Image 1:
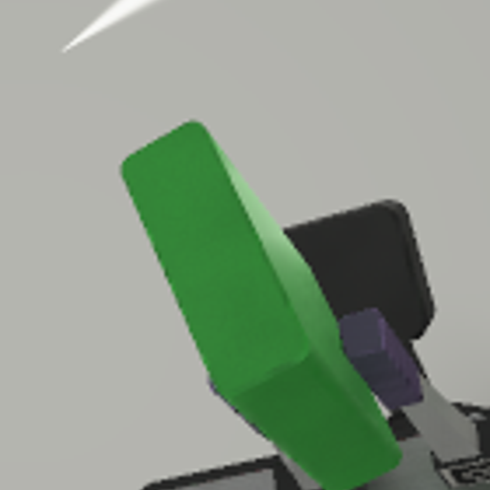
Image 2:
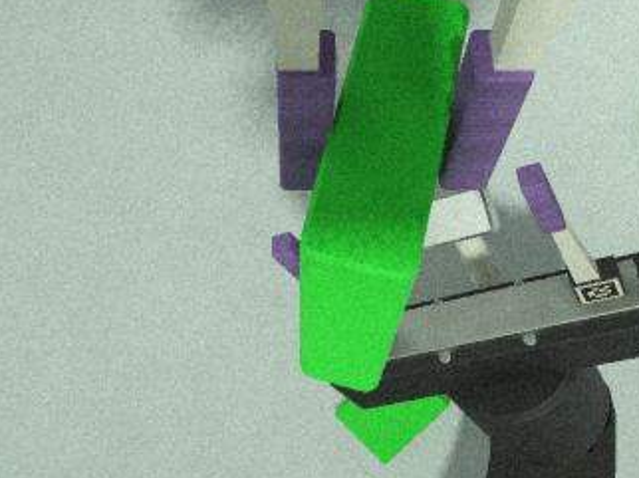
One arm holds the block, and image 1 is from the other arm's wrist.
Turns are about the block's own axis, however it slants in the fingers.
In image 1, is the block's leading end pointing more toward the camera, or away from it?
toward

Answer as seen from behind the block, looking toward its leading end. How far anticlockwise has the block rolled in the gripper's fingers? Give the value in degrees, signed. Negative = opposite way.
-15

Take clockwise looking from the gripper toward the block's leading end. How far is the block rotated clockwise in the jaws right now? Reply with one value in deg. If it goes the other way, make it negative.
+15

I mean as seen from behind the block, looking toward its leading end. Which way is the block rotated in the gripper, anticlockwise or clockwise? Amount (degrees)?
15 deg clockwise

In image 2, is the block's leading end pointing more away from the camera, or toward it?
away
